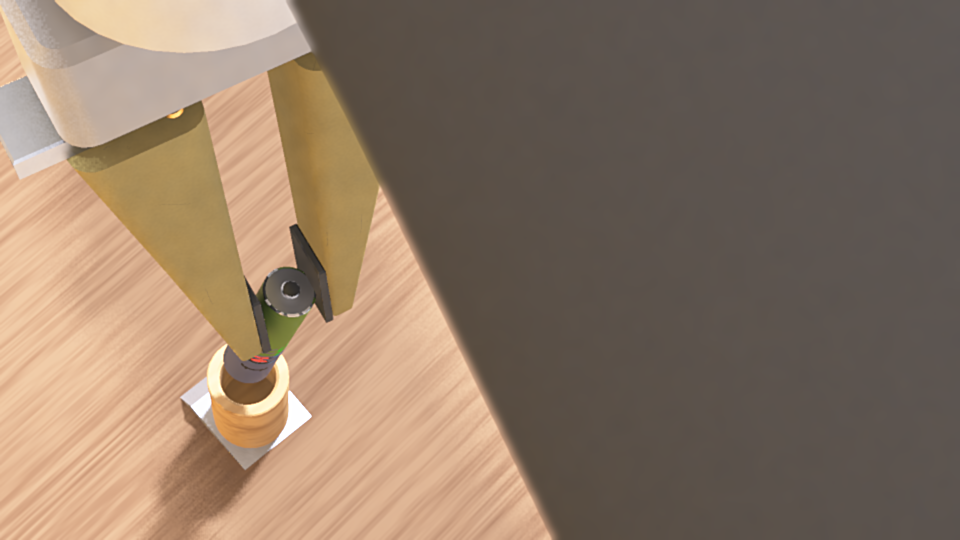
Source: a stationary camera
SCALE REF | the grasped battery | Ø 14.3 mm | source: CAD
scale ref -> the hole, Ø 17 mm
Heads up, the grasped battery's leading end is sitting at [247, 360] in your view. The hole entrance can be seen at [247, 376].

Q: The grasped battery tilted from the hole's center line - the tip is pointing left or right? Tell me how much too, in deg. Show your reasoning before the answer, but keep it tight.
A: Tip at [247, 360]
50 mm back along its center line: [289, 290]
If it were straight, that would be at [241, 306]
The difference has a component of 49.5 px right
At about 3.91 px/mm, that's 49.5 / 3.91 = 12.7 mm
Its tail end leans asin(12.7 / 50) = 15° that way, so its tip points left
Answer: Left, 15°

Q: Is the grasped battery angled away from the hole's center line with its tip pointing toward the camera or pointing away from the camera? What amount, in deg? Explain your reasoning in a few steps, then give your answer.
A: Tip at [247, 360]
50 mm back along its center line: [289, 290]
If it were straight, that would be at [241, 306]
The difference has a component of 12.6 px away from the camera
At about 3.69 px/mm, that's 12.6 / 3.69 = 3.4 mm
Its tail end leans asin(3.4 / 50) = 4° that way, so its tip points toward the camera
Answer: Toward, 4°
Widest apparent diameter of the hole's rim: 58 px
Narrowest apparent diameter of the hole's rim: 54 px
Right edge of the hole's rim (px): [276, 373]
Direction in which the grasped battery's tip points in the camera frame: [-0.34, 0.41, 0.85]
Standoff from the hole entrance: 20.1 mm
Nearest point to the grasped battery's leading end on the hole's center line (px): [245, 357]
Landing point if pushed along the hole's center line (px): [249, 378]
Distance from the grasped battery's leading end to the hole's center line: 0.8 mm
